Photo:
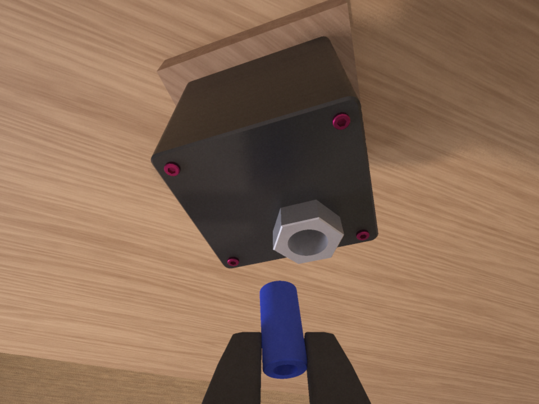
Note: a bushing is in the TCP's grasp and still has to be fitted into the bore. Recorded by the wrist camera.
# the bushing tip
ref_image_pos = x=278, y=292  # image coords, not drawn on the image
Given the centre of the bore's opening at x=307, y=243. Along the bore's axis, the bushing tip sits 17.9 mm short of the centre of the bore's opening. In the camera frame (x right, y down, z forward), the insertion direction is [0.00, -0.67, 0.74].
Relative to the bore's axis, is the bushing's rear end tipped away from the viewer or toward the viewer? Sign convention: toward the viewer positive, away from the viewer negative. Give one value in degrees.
2
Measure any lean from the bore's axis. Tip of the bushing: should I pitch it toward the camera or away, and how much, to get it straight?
Toward, 2°
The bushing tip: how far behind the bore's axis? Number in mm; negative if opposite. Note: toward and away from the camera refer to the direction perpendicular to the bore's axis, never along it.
-1
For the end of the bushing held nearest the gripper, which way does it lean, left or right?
right
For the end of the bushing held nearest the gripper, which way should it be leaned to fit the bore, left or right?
left
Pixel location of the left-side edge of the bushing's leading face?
x=259, y=294
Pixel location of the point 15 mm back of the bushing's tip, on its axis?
x=283, y=344
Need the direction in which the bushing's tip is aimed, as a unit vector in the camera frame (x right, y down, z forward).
[-0.06, -0.64, 0.77]
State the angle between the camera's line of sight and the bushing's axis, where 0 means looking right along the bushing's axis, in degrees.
56
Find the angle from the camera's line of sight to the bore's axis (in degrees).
50
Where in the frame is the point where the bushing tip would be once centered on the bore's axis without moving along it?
x=313, y=292
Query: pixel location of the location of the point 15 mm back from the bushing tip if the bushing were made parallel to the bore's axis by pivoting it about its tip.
x=279, y=346
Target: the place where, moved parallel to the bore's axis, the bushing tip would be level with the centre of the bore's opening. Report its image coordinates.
x=277, y=242
